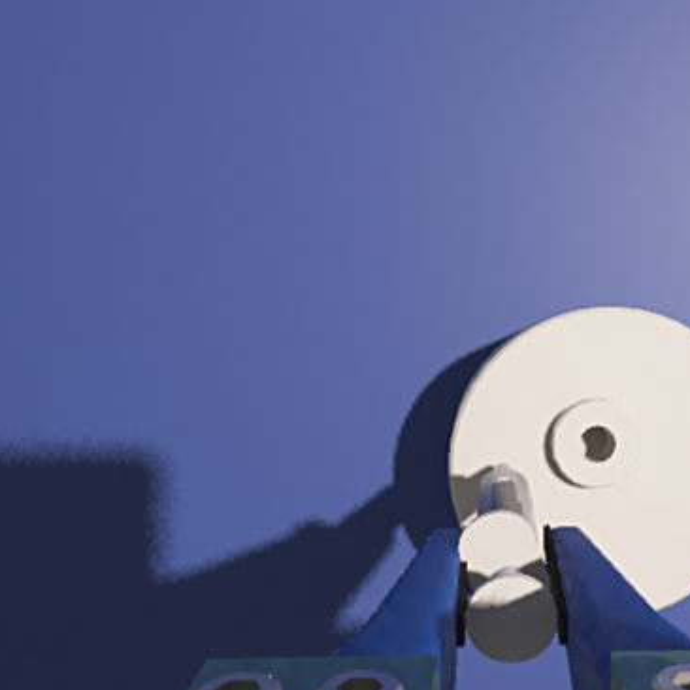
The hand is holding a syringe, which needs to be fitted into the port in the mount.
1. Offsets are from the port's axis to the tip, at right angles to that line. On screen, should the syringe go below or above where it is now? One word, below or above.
above
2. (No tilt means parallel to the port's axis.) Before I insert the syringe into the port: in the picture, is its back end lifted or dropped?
Dropped
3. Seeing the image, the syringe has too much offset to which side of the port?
The left
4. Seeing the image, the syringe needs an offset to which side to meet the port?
The right
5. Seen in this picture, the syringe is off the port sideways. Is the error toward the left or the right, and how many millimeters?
Toward the left, 19.9 mm
